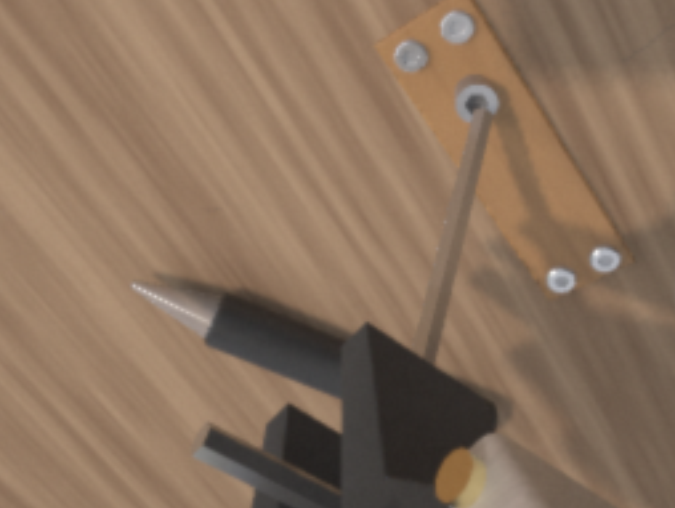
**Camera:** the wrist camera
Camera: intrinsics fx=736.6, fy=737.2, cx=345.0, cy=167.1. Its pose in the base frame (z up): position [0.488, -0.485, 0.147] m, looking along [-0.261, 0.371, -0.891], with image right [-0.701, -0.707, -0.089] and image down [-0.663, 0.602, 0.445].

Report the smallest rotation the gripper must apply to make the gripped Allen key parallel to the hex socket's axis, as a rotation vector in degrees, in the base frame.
[25, 7, 0]
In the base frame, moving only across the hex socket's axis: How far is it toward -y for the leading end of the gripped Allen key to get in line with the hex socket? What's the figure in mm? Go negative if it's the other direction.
-0.1
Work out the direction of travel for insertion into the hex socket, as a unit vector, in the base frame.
[0.00, 0.00, -1.00]
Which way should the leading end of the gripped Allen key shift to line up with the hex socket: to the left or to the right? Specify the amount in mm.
Left, 0.8 mm
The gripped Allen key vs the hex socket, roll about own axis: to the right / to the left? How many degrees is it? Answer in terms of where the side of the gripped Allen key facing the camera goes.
Can't tell exactly from this view: somewhere between 21 degrees left and 10 degrees right. A closer look or another angle would help.
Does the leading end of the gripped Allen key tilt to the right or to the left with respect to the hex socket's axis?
Right
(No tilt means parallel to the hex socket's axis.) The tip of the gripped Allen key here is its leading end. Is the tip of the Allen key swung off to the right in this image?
Yes.
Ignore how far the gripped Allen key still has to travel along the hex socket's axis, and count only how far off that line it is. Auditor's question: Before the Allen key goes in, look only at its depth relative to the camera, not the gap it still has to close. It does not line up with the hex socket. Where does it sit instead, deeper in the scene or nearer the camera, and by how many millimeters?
Deeper in the scene, 1.2 mm
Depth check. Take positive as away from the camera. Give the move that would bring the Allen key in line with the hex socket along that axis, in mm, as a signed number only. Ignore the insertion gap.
-1.2
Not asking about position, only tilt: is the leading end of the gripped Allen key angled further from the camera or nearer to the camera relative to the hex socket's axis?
Nearer
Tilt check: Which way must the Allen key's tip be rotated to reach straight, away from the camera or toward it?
The tip must be rotated 19° away from the camera.
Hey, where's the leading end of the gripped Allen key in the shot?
(483, 114)
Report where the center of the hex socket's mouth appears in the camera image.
(476, 104)
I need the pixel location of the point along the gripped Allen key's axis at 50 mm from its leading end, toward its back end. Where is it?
(427, 339)
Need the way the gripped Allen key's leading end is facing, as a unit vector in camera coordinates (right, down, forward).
[0.29, -0.74, 0.61]
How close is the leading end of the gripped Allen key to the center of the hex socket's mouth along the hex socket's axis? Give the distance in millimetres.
2.7 mm
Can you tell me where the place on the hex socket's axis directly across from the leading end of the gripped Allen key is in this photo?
(477, 109)
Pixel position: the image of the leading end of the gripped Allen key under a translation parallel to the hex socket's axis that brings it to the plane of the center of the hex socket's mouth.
(482, 109)
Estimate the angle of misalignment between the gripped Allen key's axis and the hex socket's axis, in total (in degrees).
26 degrees
